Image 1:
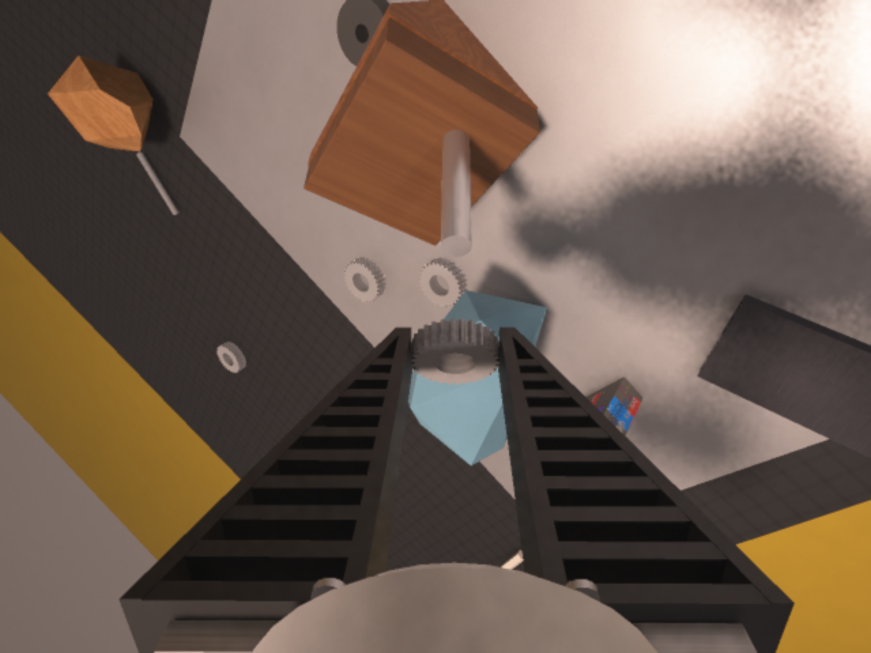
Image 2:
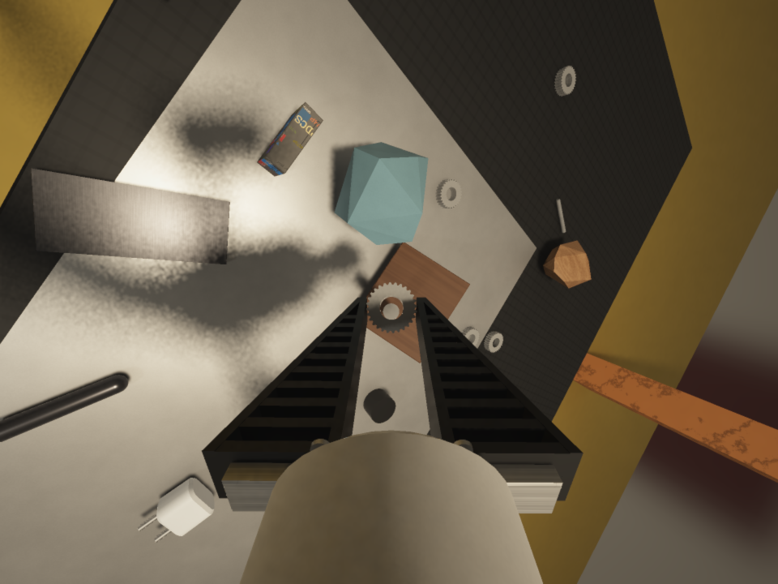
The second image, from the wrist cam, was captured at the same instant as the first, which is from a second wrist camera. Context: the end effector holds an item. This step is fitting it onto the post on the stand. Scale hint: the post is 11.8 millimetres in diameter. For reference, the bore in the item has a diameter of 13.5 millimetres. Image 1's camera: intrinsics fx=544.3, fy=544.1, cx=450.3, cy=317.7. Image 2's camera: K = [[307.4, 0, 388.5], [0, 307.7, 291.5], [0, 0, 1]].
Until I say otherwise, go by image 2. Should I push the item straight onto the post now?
Yes. It's lined up and straight, so slide it straight on.
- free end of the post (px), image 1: x=456, y=246
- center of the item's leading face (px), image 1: x=455, y=342
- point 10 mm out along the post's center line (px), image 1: x=456, y=267
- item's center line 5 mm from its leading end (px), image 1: x=455, y=355
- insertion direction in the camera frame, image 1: [0.01, -0.82, 0.57]
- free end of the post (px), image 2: x=391, y=311
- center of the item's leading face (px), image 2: x=391, y=308
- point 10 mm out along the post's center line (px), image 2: x=391, y=311
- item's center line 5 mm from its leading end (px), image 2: x=391, y=307
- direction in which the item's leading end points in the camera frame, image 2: [0.01, 0.10, 0.99]
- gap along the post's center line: 42.2 mm
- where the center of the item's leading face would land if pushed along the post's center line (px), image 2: x=391, y=311
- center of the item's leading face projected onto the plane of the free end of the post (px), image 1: x=455, y=246

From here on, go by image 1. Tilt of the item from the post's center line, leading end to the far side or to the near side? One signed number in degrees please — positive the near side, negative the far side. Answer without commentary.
0
